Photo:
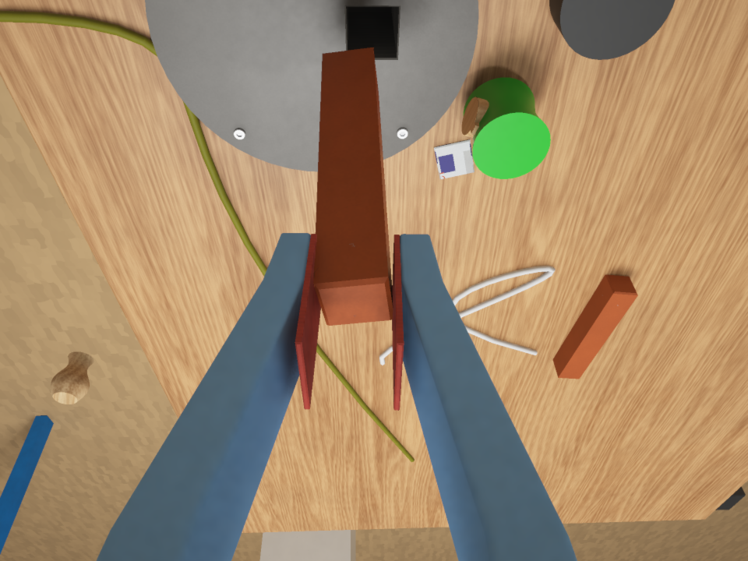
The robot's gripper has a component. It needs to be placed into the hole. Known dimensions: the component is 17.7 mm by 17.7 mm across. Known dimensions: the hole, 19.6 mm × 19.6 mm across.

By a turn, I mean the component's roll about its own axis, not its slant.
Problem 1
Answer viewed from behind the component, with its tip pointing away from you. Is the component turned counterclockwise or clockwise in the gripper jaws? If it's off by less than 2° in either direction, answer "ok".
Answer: counterclockwise

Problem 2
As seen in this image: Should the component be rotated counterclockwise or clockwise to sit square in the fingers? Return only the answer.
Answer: clockwise

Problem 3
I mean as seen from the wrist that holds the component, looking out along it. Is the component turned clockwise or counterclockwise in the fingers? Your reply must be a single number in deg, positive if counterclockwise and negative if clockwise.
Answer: 6

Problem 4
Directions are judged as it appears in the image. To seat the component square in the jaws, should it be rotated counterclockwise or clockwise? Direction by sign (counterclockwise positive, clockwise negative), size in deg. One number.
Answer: -6
